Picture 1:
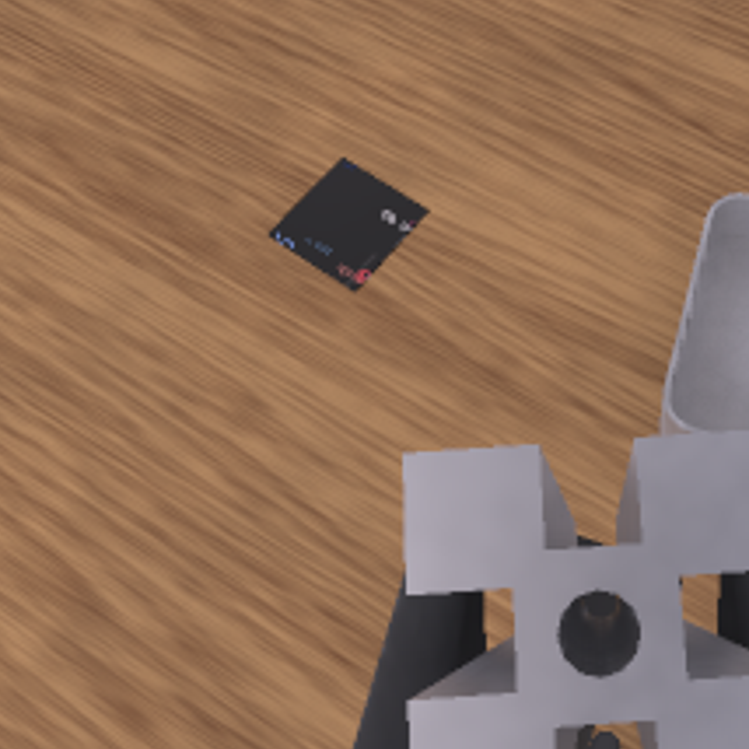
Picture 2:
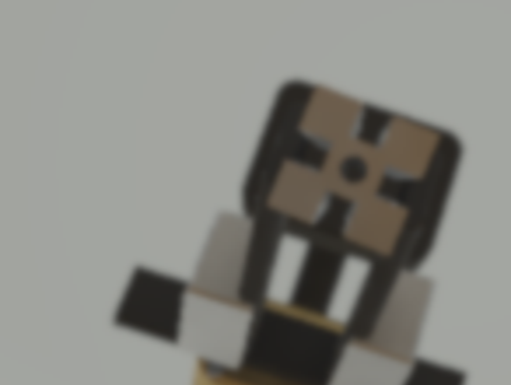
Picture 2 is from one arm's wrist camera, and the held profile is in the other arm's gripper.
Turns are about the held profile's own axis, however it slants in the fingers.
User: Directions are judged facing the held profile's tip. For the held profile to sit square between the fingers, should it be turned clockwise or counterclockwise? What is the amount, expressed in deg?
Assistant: counterclockwise, 4°
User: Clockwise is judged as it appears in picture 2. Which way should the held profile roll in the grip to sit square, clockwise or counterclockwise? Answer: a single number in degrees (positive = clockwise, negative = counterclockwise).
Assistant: -4
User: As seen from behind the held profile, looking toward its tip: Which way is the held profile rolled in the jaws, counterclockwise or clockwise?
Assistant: counterclockwise
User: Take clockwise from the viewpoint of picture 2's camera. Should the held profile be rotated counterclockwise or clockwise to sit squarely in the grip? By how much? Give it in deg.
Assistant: counterclockwise, 4°
